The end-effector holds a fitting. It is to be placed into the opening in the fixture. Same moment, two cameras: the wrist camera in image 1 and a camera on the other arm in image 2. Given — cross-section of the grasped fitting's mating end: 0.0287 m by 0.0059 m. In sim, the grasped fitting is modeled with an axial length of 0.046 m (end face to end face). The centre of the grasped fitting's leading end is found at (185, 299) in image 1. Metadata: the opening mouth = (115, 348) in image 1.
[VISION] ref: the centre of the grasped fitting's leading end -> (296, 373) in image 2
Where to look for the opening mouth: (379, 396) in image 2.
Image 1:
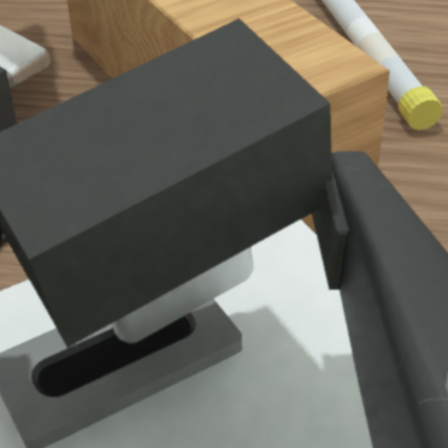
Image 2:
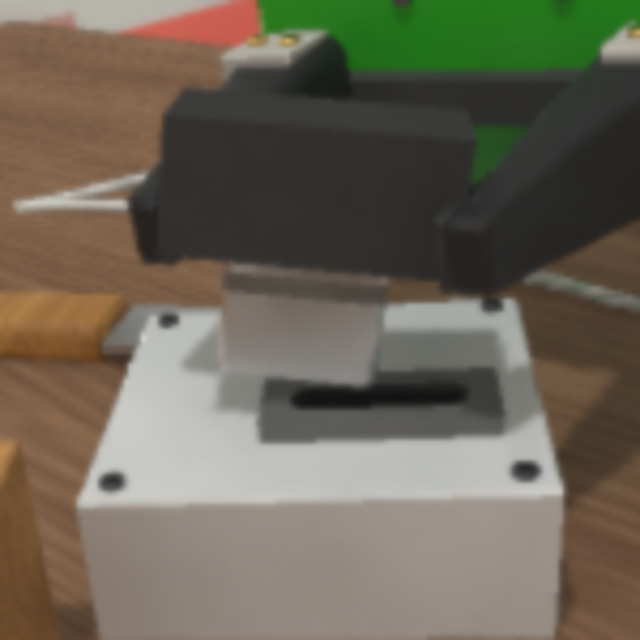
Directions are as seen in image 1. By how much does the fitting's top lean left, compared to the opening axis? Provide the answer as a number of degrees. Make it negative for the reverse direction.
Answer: +6
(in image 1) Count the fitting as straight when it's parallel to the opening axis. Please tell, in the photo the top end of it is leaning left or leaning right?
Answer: left
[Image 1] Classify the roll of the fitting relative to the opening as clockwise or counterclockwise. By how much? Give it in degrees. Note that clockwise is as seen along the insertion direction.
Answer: Clockwise, 1°
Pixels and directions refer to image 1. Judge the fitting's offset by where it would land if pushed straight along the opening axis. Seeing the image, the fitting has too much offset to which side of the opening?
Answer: The right
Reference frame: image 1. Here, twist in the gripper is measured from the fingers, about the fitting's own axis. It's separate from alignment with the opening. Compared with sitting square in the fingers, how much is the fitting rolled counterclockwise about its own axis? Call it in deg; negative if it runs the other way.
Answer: +28
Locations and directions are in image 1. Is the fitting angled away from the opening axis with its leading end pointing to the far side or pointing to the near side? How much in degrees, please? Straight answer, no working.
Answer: Far side, 7°
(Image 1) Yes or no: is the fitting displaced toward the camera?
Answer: No
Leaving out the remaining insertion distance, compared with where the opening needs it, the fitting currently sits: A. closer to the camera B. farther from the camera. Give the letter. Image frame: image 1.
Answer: B
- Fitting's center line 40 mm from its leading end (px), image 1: (151, 153)
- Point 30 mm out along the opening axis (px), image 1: (99, 230)
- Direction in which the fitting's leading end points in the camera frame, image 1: [0.14, 0.67, 0.73]
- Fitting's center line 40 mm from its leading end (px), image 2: (318, 149)
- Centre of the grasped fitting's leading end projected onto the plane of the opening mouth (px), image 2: (298, 398)
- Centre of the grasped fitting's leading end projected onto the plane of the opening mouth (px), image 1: (186, 317)
